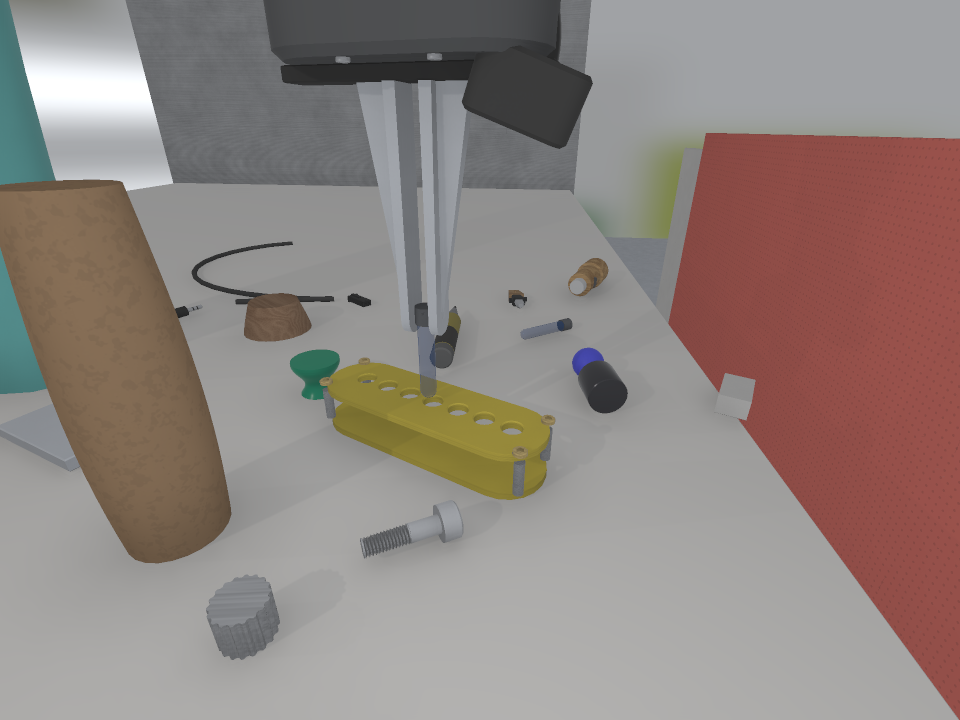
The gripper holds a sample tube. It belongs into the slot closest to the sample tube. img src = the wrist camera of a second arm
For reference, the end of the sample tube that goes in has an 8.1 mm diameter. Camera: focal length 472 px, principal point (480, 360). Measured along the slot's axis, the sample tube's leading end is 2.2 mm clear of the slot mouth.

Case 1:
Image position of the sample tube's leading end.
(428, 396)

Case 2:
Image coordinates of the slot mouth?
(433, 400)

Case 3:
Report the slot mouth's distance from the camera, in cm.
24.3 cm

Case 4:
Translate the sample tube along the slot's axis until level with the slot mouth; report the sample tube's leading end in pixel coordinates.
(429, 400)
